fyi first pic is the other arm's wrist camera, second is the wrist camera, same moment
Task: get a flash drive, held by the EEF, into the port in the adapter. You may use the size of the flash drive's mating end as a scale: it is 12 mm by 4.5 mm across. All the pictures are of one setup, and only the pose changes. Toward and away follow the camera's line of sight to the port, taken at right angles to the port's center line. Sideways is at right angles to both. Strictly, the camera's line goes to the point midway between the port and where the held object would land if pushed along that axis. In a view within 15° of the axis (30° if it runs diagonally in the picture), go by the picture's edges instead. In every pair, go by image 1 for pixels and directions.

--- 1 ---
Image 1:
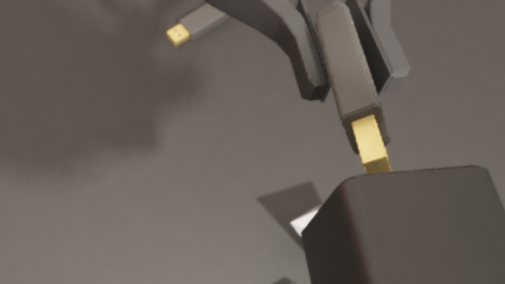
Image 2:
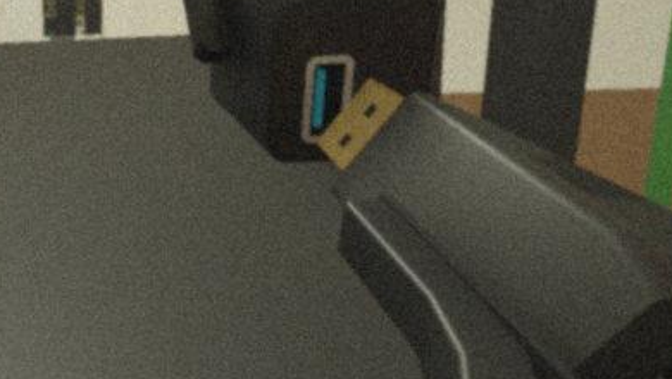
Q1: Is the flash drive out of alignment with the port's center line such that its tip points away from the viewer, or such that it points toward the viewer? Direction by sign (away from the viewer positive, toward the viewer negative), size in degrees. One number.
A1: -5
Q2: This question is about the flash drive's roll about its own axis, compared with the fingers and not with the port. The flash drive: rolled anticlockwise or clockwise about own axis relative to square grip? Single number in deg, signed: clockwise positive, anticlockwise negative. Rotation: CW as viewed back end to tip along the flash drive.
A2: +31
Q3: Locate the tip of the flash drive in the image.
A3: (379, 173)
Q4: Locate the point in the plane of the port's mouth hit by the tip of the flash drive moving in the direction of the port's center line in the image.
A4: (390, 209)

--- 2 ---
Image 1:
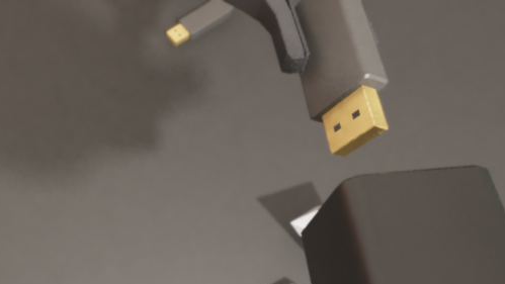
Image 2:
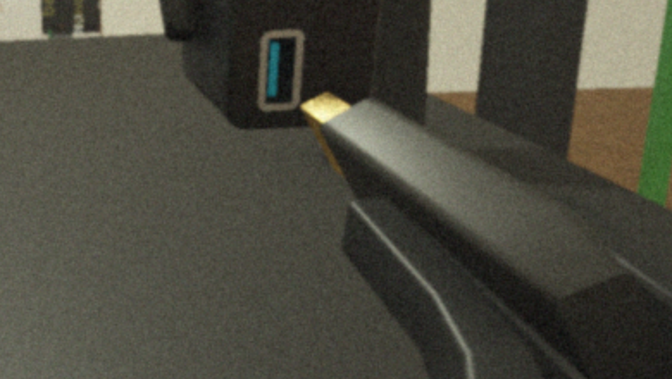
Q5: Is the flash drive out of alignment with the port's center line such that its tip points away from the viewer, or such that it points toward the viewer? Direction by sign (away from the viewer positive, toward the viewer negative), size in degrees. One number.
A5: 0
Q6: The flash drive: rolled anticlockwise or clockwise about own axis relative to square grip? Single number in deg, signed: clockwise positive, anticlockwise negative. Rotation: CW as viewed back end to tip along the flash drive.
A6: -28
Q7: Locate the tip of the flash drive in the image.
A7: (358, 142)
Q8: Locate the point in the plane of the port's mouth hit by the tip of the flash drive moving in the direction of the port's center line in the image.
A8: (380, 217)

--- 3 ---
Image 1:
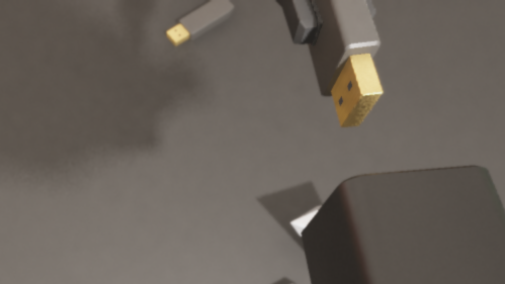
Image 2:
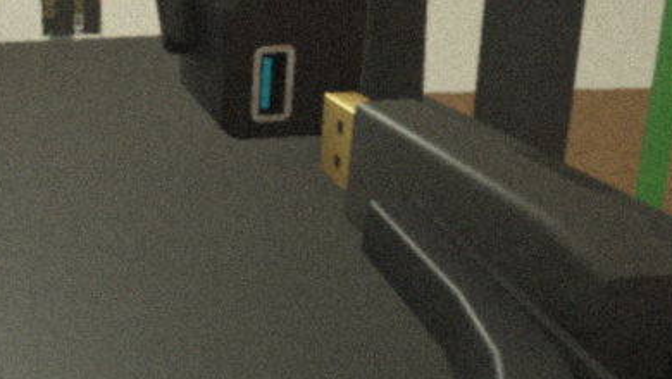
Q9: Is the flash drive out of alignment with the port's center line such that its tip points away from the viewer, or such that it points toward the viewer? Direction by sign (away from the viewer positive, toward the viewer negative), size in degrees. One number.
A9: 0
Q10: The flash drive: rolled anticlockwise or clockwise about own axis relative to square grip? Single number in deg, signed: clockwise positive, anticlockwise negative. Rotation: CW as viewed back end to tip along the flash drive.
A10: 0
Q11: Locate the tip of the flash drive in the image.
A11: (360, 111)
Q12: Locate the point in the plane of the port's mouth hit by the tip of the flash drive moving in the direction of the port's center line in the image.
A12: (390, 209)
